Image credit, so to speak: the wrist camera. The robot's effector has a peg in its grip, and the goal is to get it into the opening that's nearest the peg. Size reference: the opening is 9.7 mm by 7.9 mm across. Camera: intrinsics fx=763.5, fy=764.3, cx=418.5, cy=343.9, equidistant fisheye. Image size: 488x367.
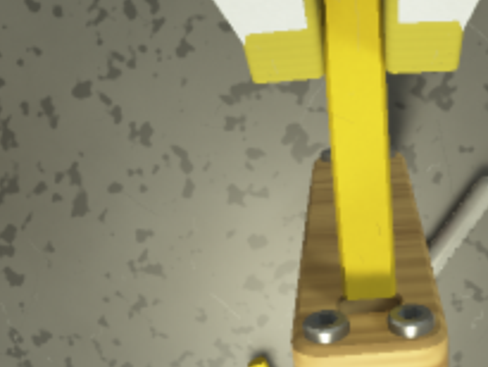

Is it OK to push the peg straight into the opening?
Yes. It's lined up and straight, so push it straight in.
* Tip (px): (369, 291)
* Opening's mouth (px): (369, 302)
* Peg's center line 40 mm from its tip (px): (353, 35)
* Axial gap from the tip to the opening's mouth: 1.7 mm
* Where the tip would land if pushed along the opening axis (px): (370, 301)
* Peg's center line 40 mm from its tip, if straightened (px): (353, 35)
